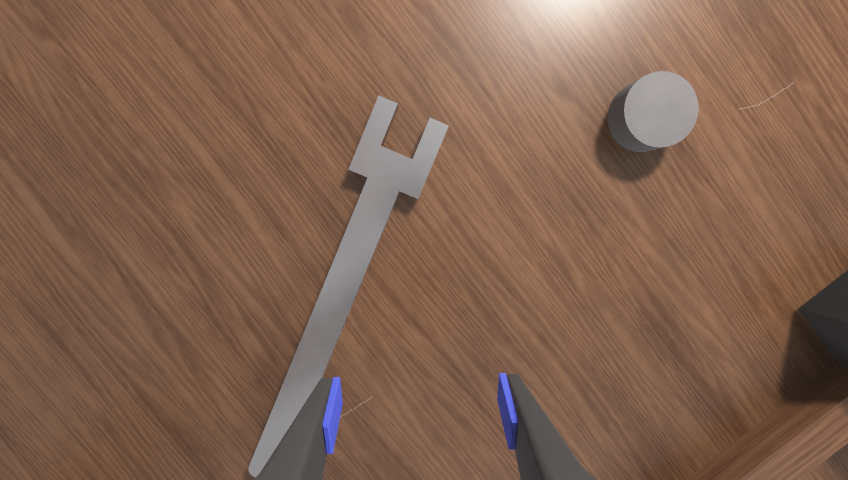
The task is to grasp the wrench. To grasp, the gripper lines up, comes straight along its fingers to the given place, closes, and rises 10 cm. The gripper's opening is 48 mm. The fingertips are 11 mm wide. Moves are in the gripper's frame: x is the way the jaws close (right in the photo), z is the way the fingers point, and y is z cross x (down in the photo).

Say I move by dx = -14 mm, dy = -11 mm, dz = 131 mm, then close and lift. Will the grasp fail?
Yes.

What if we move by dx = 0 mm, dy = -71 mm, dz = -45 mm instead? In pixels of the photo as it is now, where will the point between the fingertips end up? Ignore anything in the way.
[420, 230]

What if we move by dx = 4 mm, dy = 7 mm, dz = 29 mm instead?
[428, 348]

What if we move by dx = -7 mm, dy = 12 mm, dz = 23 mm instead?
[400, 369]

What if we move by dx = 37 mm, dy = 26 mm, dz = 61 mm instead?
[500, 334]

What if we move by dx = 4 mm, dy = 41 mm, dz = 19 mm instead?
[431, 435]

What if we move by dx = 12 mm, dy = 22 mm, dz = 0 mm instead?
[457, 438]

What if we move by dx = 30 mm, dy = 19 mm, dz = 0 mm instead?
[513, 432]

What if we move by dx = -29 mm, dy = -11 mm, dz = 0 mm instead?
[321, 361]
